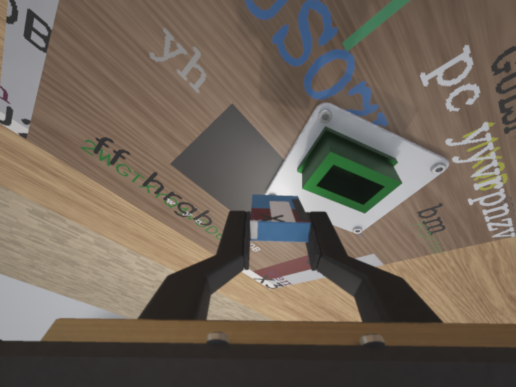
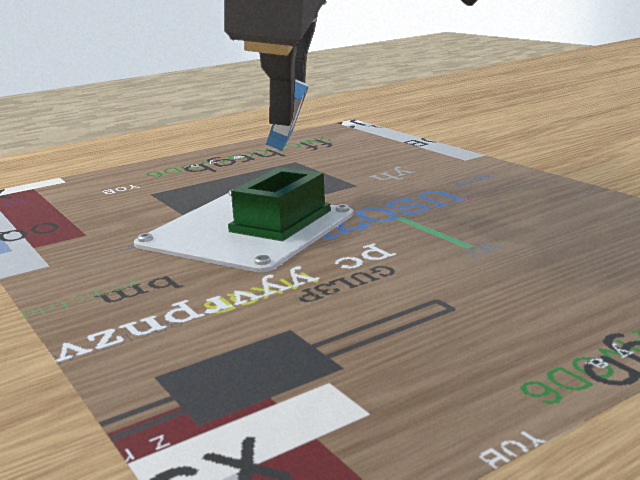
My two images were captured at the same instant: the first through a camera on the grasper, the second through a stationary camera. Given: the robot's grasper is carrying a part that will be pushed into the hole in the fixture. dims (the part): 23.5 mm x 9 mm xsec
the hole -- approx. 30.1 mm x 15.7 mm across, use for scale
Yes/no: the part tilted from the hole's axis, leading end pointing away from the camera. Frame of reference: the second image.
Yes
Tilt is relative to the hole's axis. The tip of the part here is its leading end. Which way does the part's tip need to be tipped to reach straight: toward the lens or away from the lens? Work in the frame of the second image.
Toward the lens, by 13°.
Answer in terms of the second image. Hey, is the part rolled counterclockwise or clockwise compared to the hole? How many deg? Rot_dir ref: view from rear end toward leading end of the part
21 degrees counterclockwise
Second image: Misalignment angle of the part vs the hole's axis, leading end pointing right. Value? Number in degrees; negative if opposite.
-21
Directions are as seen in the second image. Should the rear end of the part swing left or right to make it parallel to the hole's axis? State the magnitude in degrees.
21 degrees left
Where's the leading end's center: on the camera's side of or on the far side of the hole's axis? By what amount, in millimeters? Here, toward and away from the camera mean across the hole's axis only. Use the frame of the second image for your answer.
38 mm to the far side
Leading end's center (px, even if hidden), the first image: [274, 202]
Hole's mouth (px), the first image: [349, 186]
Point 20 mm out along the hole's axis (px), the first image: [357, 215]
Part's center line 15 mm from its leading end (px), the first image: [276, 215]
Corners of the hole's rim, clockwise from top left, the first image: [333, 164], [385, 186], [363, 205], [315, 185]
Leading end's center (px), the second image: [278, 139]
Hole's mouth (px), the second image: [278, 181]
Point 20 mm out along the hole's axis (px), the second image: [275, 140]
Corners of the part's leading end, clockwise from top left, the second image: [276, 128], [290, 134], [281, 150], [266, 144]
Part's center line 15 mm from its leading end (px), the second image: [287, 114]
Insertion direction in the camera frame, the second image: [0.05, 0.93, 0.37]
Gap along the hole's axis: 11 mm
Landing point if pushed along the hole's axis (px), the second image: [280, 159]
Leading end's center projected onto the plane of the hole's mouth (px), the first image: [276, 189]
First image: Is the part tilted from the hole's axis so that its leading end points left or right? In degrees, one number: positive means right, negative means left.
-12
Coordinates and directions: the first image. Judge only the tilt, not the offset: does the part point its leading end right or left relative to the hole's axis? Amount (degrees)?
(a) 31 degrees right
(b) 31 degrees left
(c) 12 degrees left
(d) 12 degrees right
c
